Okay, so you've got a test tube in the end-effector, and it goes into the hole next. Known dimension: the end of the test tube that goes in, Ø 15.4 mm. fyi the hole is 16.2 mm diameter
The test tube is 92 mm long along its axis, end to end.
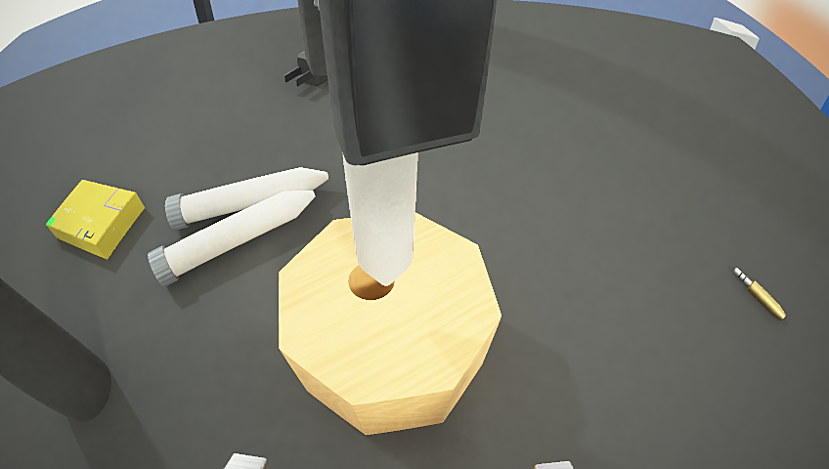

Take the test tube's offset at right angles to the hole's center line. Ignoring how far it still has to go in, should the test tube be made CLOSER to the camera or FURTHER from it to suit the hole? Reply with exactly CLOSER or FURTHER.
FURTHER
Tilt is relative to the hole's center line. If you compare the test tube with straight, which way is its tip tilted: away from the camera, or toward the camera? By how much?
Away from the camera, 2 degrees
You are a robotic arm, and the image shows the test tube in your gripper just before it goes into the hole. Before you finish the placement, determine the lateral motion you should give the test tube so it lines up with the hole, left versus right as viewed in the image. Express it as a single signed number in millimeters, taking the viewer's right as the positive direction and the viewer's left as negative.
-4.6 mm
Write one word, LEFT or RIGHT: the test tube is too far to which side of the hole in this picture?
RIGHT
